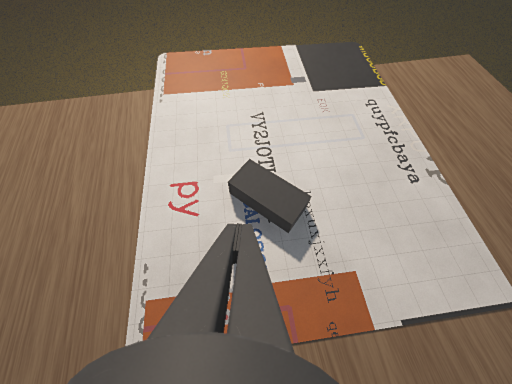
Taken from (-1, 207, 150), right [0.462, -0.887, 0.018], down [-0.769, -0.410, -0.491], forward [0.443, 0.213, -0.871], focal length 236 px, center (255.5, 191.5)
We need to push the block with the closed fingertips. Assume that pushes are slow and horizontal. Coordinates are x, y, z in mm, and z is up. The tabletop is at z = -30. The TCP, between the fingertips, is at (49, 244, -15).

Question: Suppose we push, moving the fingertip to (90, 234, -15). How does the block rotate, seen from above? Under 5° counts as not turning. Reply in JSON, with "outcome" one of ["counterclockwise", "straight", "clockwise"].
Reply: {"outcome": "counterclockwise"}

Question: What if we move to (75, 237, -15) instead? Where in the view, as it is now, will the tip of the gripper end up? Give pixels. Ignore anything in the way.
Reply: (264, 205)

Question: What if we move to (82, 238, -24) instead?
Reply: (266, 203)

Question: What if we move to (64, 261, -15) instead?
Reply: (229, 204)
